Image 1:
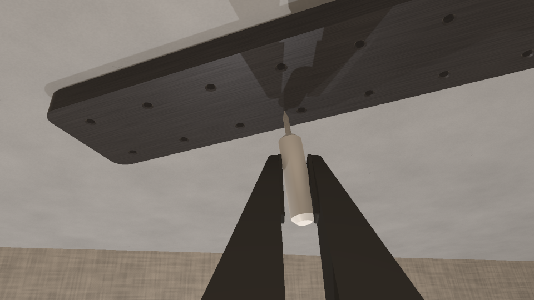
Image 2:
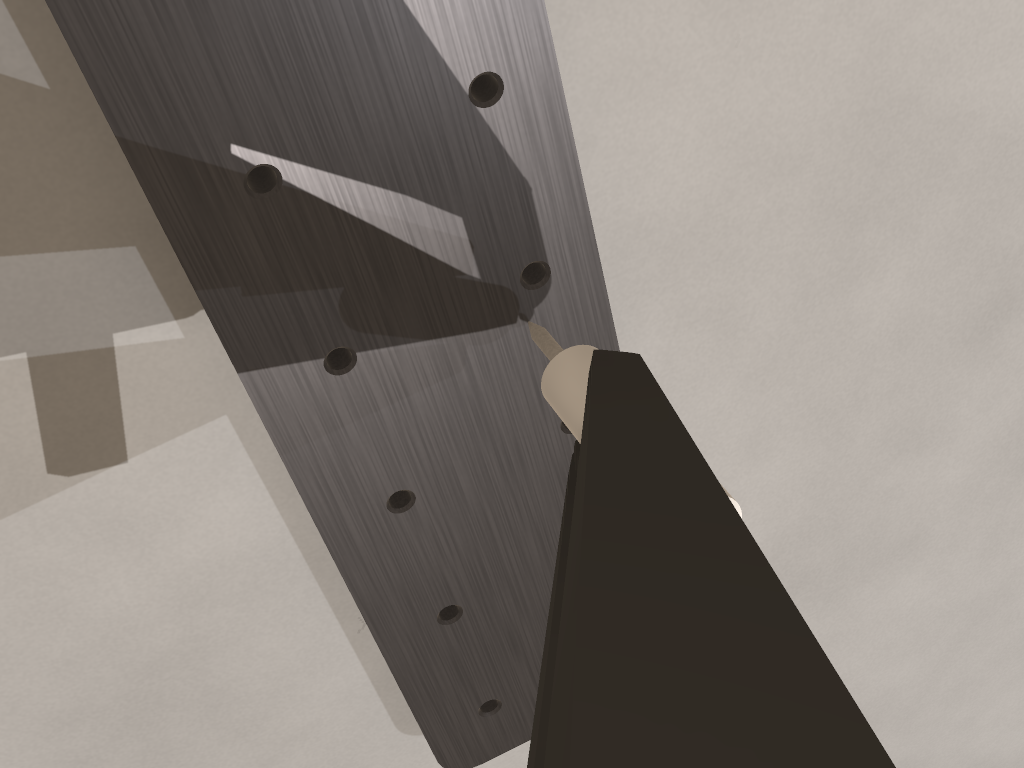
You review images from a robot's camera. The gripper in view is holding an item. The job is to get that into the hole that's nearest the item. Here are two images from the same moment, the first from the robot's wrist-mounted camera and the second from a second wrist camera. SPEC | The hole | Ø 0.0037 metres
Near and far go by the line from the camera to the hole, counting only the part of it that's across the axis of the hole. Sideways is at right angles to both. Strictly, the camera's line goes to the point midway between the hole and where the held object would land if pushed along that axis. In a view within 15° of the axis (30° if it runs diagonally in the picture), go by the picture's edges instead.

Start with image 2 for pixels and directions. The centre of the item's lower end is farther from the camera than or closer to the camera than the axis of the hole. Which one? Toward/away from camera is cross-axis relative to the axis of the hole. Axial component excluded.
Farther
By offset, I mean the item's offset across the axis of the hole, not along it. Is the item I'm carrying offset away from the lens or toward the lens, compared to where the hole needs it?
It's offset away from the lens.
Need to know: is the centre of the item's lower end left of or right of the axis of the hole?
Left
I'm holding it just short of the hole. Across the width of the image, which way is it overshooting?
To the left.
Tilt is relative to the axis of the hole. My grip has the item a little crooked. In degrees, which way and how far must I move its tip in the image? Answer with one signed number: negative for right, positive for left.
-3°
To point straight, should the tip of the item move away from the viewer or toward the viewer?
toward
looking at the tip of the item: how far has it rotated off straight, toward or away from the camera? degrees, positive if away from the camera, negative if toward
+3°
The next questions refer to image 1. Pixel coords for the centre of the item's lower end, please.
(284, 111)
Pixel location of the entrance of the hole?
(301, 110)
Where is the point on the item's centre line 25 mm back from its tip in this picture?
(293, 159)
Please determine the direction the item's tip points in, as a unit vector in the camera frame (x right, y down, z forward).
[-0.12, -0.86, 0.50]
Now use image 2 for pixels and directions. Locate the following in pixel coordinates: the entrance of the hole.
(535, 275)
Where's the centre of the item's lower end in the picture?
(529, 322)
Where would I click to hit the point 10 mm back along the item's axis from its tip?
(557, 355)
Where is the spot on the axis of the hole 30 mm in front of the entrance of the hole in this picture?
(628, 396)
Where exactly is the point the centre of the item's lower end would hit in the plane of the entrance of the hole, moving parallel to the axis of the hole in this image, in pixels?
(528, 321)
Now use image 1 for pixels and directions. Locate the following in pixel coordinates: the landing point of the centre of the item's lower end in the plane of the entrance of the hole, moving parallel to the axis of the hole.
(284, 111)
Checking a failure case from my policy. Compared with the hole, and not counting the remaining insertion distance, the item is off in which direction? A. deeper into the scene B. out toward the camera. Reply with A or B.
B
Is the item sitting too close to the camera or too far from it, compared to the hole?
Too close
